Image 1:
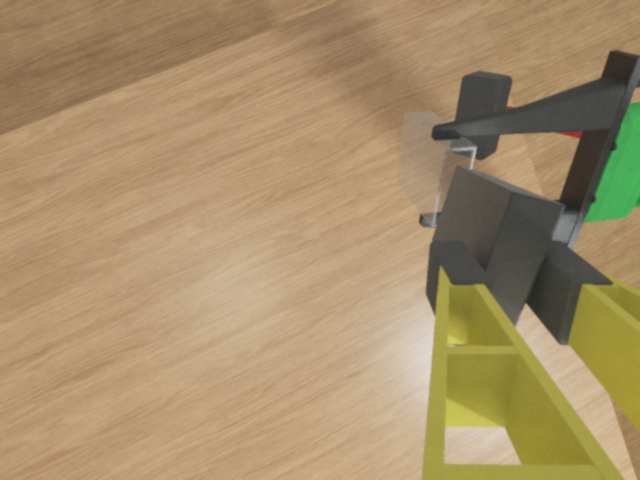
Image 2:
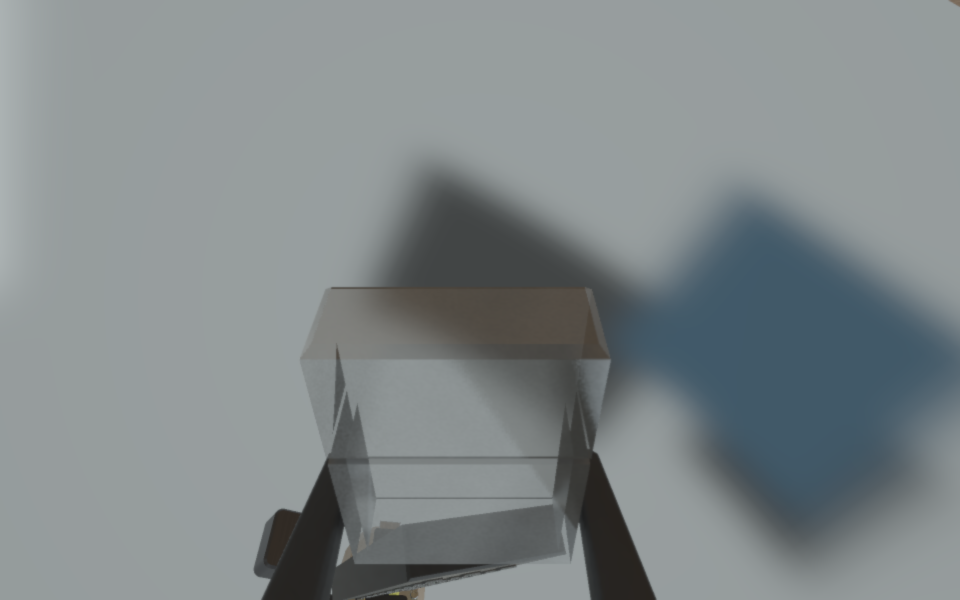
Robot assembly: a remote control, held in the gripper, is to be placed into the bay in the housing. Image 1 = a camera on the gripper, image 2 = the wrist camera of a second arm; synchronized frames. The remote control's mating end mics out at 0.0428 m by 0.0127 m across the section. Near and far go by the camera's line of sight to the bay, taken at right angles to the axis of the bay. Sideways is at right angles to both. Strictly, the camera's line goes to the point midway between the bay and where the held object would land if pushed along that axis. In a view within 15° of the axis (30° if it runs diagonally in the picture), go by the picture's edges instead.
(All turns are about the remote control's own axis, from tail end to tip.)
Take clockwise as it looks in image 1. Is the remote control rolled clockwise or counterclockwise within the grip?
clockwise
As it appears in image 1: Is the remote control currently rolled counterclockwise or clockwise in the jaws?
clockwise
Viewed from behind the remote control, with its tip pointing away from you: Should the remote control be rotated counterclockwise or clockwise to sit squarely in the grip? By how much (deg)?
15° counterclockwise
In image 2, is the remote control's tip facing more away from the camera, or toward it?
toward
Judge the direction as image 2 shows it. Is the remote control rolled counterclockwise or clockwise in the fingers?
counterclockwise
